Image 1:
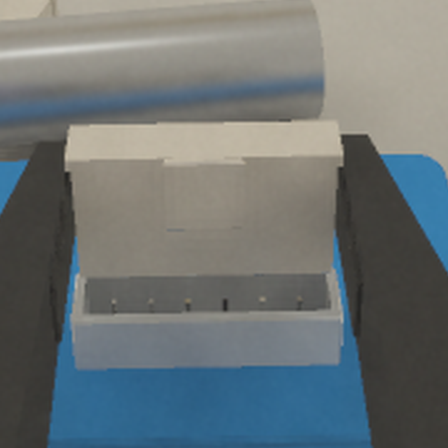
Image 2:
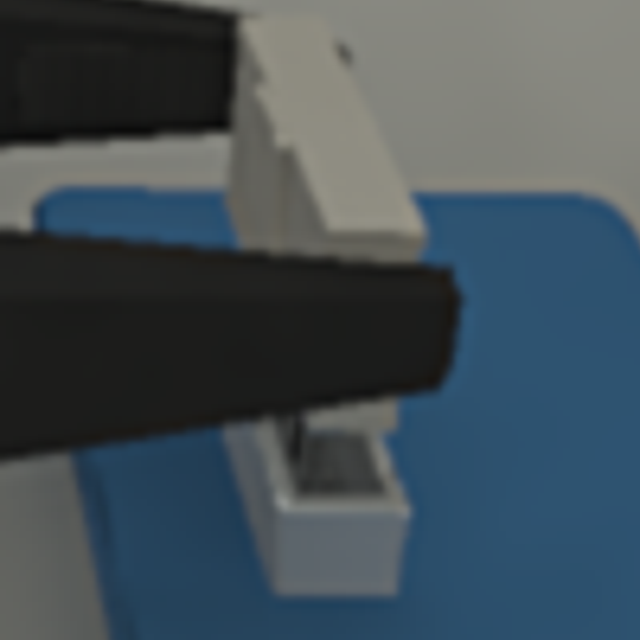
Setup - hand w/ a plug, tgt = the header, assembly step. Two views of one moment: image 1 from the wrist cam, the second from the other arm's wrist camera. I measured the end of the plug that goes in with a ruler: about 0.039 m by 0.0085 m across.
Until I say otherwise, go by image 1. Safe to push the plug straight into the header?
Yes. It's lined up and straight, so push it straight in.
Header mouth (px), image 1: [206, 293]
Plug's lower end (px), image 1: [205, 258]
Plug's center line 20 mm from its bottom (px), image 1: [203, 155]
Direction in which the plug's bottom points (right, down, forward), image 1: [0.02, 0.86, 0.50]
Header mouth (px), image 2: [296, 369]
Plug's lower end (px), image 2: [303, 310]
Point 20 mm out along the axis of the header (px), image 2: [315, 202]
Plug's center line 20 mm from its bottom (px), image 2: [323, 139]
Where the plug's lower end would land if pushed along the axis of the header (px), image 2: [296, 369]
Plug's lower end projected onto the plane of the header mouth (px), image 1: [206, 293]

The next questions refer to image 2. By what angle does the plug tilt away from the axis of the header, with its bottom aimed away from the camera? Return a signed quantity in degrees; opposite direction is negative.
0.0
